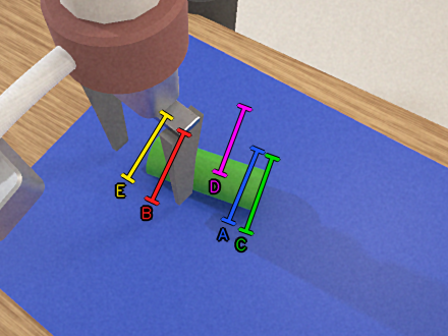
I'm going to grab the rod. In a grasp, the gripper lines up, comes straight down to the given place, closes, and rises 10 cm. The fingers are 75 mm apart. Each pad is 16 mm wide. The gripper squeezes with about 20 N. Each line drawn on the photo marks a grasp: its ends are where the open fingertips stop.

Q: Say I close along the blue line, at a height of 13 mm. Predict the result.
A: It's held firmly, and lifts cleanly.
